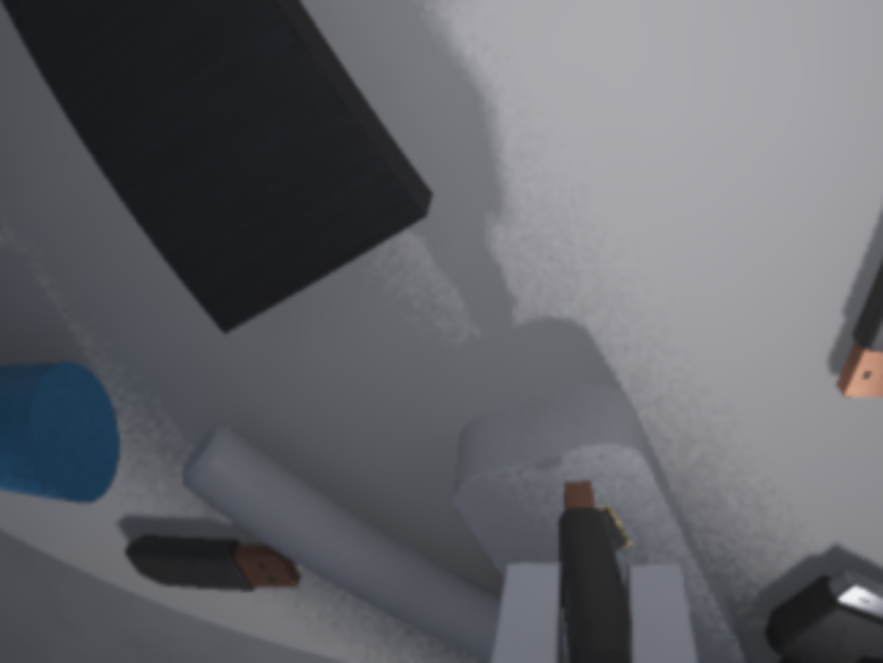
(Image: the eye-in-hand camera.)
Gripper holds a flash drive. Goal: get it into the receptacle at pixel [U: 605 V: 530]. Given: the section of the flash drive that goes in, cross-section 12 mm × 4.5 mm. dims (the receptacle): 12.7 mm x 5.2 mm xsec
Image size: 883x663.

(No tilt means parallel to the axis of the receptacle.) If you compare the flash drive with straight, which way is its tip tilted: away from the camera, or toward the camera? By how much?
Away from the camera, 17 degrees

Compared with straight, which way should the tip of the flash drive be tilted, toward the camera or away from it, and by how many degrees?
Toward the camera, 17°

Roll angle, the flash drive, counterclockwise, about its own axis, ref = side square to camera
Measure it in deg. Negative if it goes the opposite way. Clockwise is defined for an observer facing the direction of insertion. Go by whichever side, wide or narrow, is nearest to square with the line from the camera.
-6

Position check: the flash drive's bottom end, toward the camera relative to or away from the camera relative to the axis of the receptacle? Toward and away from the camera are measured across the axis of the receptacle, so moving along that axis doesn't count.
toward

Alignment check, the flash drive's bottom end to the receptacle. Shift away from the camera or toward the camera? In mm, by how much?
15 mm away

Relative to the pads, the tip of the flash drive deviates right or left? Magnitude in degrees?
5° left

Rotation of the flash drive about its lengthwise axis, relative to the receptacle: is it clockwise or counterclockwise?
clockwise

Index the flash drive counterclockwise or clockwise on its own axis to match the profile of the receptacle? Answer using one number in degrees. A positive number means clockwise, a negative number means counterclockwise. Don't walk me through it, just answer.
-20
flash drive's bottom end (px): (577, 510)
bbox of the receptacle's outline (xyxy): [581, 506, 628, 552]
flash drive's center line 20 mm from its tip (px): (587, 571)
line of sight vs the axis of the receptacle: 48°
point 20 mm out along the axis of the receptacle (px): (619, 609)
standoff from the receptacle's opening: 8 mm
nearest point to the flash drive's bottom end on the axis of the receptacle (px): (610, 560)
